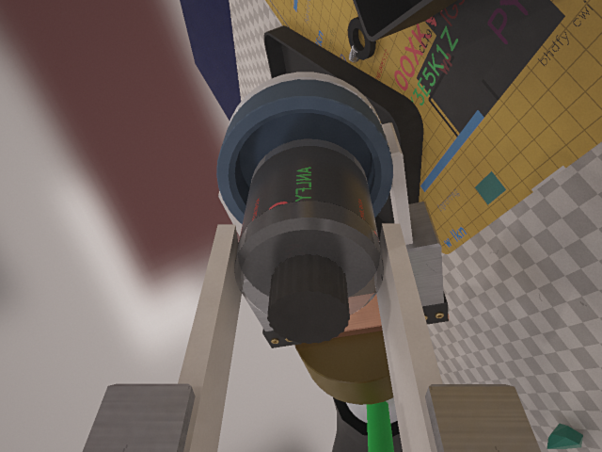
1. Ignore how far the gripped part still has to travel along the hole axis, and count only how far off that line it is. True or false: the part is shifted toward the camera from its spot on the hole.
False
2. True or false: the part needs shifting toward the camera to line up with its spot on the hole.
True
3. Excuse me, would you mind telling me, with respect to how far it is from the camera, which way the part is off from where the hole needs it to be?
Too far from the camera
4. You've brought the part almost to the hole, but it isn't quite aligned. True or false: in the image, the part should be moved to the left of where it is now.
True
